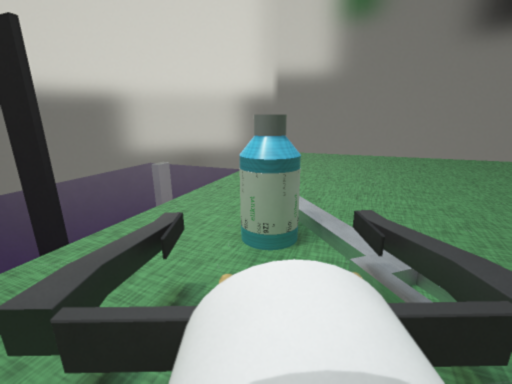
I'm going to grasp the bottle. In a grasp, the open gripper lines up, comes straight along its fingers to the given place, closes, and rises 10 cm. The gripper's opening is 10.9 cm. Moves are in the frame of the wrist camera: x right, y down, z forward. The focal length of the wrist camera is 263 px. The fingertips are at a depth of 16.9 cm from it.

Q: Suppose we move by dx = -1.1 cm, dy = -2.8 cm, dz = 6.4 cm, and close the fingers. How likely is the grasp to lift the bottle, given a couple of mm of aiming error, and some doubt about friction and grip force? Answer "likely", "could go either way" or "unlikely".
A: could go either way

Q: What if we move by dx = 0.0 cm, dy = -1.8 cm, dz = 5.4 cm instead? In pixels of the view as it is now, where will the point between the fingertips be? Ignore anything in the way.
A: (265, 192)

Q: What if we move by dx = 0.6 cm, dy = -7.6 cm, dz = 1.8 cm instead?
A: (275, 110)

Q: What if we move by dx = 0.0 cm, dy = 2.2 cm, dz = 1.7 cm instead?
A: (267, 248)

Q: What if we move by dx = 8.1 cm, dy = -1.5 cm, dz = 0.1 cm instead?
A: (393, 196)

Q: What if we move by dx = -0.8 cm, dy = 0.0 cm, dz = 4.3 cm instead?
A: (256, 214)

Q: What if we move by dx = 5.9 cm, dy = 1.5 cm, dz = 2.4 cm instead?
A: (347, 237)

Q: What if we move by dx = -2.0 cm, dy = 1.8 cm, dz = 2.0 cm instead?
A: (239, 241)

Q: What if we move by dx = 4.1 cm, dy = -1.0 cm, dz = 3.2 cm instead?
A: (319, 202)
